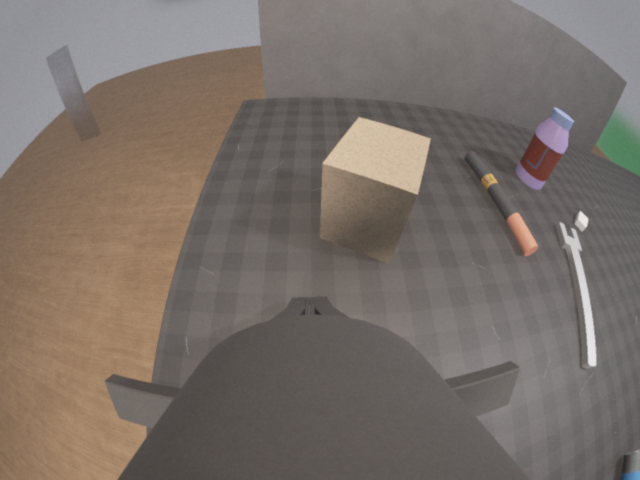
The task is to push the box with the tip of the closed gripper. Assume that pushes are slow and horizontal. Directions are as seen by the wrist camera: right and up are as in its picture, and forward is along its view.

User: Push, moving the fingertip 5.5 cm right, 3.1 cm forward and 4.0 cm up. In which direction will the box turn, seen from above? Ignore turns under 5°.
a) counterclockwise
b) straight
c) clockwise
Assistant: a

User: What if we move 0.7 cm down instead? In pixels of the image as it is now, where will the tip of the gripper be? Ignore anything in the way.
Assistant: (309, 317)

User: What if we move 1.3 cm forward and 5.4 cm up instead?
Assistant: (310, 222)
